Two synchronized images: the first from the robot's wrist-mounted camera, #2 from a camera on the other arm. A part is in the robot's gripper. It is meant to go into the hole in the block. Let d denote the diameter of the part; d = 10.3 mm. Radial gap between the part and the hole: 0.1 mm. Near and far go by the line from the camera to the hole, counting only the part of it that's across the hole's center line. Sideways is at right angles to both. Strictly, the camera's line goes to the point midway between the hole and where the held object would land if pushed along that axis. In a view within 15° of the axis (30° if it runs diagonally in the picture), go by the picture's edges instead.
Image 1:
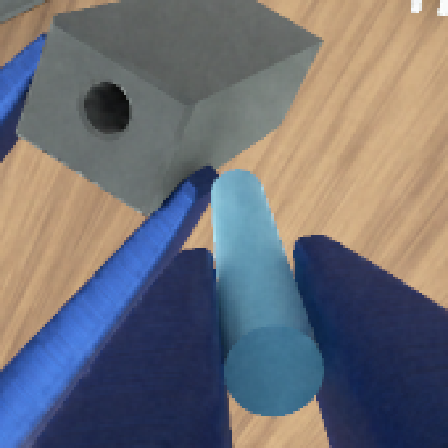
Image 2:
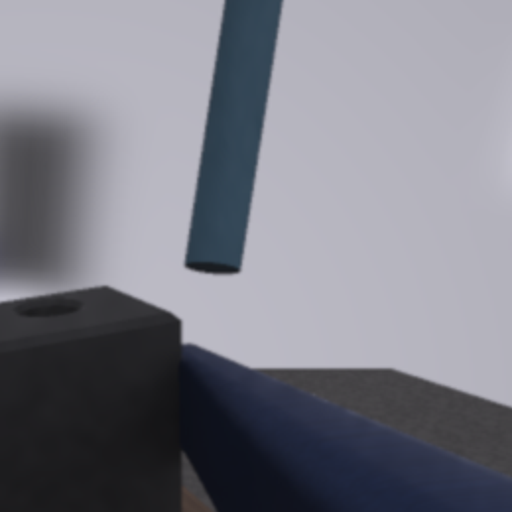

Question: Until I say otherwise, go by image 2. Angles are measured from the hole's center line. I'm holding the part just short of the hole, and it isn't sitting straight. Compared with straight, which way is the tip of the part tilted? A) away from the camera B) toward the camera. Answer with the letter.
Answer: B
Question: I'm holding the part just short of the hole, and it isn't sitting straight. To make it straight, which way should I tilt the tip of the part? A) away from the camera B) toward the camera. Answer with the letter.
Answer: A
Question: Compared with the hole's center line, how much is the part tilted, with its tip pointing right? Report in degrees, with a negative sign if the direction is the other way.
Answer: -10
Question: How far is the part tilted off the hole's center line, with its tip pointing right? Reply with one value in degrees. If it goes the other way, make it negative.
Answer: -10
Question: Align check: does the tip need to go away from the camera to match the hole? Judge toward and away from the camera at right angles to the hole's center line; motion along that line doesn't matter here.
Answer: No
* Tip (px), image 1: (237, 195)
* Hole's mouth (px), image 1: (105, 109)
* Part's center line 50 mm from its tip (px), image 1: (253, 272)
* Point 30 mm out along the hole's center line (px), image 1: (19, 145)
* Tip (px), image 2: (212, 268)
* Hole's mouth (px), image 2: (48, 307)
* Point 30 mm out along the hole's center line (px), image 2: (33, 116)
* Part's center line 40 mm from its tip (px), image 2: (246, 48)
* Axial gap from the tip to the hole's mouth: 2.2 mm
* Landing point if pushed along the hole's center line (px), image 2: (211, 280)
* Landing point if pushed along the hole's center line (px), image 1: (241, 192)
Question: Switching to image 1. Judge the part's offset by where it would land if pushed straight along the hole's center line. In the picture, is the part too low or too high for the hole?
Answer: It's too low in the picture.
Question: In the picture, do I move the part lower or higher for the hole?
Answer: Move it higher in the picture.
